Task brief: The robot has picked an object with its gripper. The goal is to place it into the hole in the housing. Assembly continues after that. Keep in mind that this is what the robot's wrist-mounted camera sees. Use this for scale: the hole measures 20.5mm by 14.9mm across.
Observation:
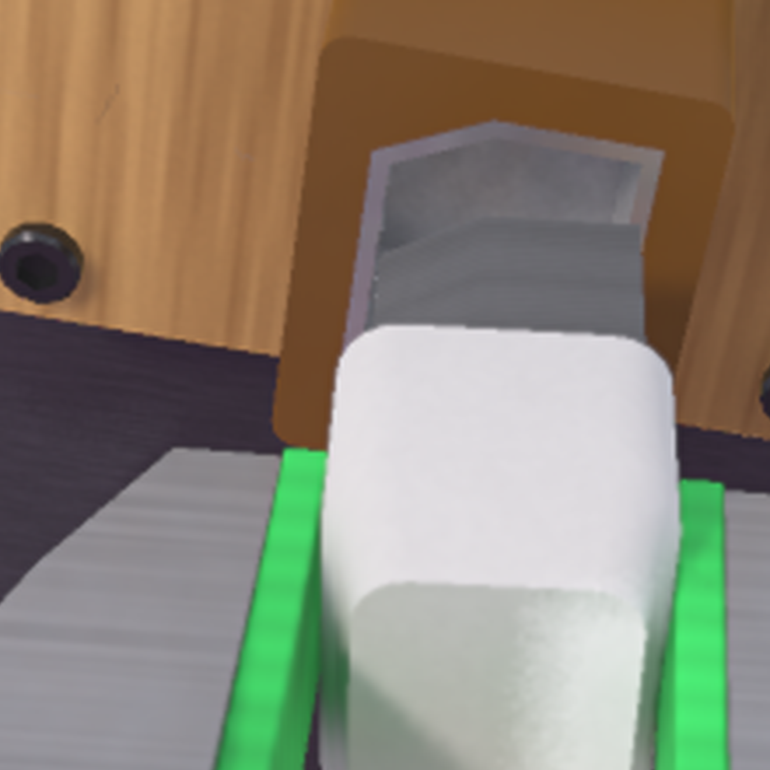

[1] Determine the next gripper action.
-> Tilt the object's rear end 3 degrees to the left, pivoting on its tip. Roll it 6 degrees clockwise, as seen from its rear end. Shift the object 0.0010 m to the left and 0.0016 m further from the camera. Then slide it straight in.

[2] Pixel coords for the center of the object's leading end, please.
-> (501, 360)

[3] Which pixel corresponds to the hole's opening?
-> (493, 282)

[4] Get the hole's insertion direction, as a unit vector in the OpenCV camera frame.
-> [0.02, -0.63, 0.77]

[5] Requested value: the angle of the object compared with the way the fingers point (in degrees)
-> 4

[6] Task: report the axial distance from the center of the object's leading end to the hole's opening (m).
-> 0.0104

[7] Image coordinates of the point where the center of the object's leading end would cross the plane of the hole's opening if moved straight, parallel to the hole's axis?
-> (512, 262)
